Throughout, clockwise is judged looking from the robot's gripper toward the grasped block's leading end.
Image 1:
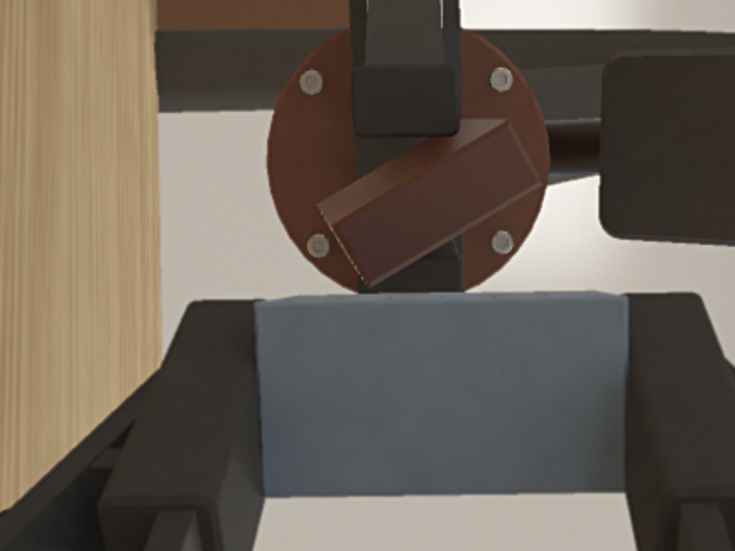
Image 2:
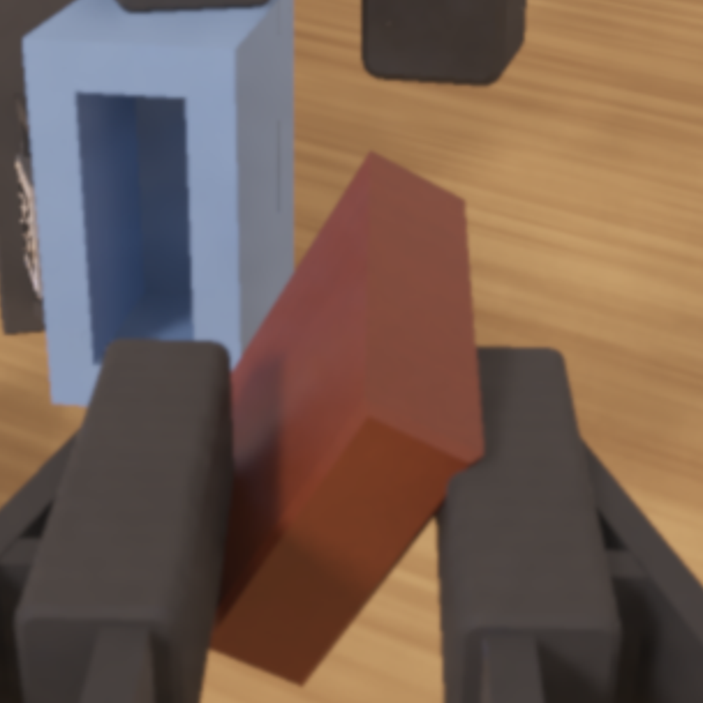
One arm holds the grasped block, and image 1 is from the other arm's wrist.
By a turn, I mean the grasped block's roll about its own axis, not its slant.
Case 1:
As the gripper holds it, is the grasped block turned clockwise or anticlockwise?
Clockwise
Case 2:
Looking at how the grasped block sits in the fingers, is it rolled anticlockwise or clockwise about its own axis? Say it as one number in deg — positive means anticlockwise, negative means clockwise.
-29
